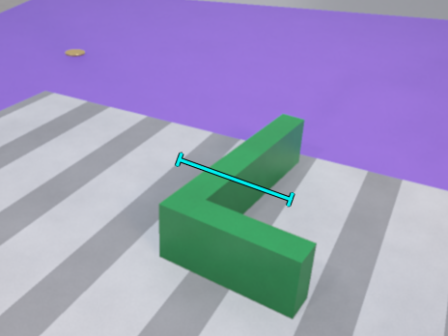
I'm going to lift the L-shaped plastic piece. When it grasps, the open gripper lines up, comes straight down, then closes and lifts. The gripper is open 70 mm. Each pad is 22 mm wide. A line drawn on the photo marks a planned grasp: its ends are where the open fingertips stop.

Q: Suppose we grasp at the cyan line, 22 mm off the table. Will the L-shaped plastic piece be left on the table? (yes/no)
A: no
